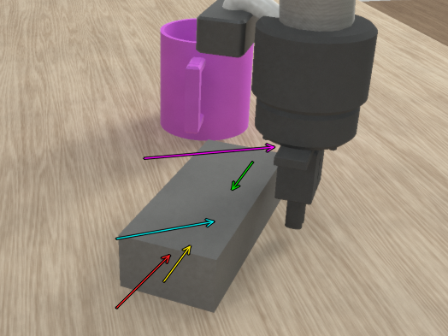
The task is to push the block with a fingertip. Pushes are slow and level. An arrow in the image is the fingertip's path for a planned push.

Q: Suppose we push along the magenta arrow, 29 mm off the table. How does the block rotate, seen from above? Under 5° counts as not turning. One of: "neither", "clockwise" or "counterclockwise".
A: clockwise
